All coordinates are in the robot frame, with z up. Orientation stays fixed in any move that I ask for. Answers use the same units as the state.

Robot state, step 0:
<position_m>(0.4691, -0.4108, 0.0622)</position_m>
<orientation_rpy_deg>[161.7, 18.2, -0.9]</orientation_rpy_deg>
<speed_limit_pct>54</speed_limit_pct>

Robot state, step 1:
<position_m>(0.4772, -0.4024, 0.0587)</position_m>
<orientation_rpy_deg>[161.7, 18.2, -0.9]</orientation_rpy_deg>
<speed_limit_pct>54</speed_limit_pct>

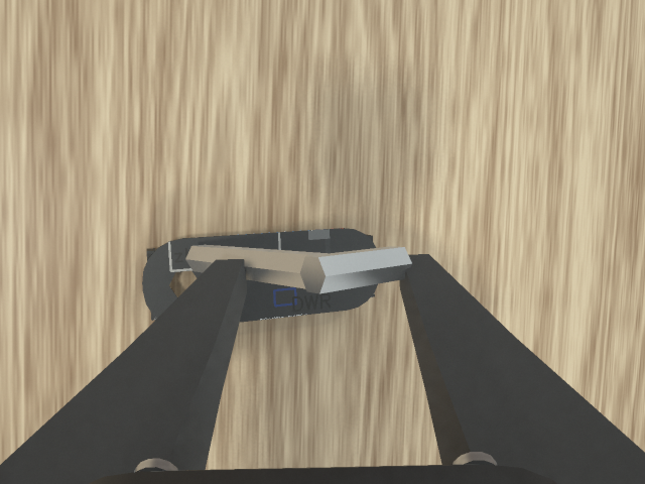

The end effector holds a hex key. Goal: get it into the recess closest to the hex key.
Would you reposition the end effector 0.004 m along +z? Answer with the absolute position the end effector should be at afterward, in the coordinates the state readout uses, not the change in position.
(0.4772, -0.4024, 0.0627)
